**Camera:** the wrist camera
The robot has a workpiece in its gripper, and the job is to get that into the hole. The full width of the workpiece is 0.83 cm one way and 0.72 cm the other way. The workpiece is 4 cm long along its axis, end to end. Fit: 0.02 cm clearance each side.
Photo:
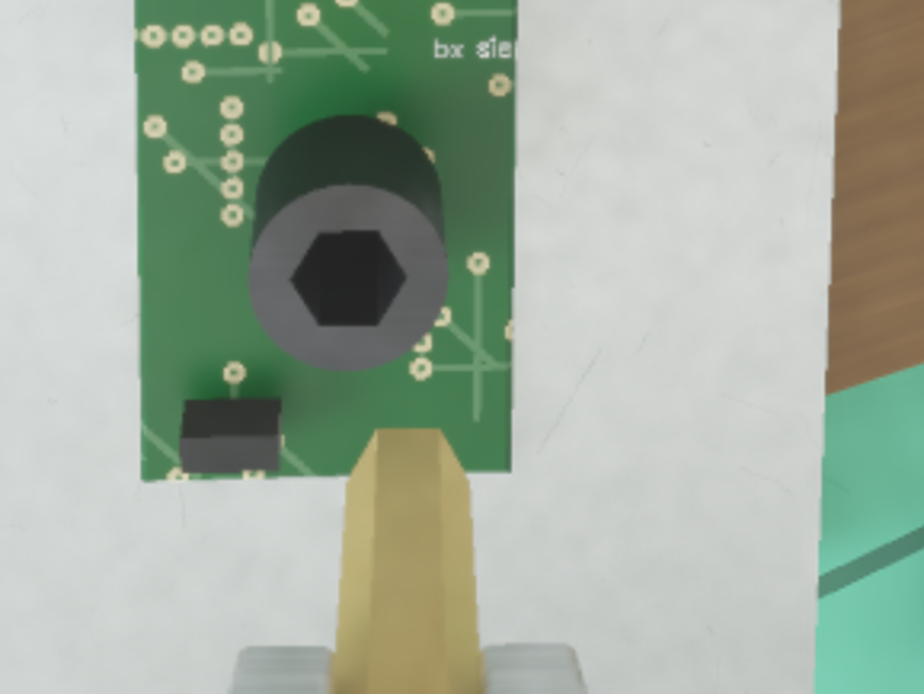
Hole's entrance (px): [348, 278]
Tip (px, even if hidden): [408, 478]
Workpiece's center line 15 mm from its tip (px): [407, 609]
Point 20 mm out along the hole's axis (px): [348, 450]
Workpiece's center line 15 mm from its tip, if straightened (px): [415, 642]
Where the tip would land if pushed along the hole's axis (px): [402, 346]
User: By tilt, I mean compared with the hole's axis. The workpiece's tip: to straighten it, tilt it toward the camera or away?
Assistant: Toward, by 8.1°.
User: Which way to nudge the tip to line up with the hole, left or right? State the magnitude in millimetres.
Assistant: Left, 3.9 mm
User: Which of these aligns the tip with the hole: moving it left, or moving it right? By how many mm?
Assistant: Left, 3.9 mm
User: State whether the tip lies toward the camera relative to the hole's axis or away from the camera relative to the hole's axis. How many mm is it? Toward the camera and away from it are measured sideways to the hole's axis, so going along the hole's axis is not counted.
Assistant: Away, 5.6 mm
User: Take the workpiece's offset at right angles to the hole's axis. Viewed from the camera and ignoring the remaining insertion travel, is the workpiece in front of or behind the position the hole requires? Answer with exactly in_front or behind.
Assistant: behind
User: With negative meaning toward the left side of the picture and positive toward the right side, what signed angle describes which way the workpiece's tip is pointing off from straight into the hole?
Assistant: +1.7°
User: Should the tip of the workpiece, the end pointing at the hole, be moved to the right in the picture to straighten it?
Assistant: No
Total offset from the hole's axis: 6.8 mm
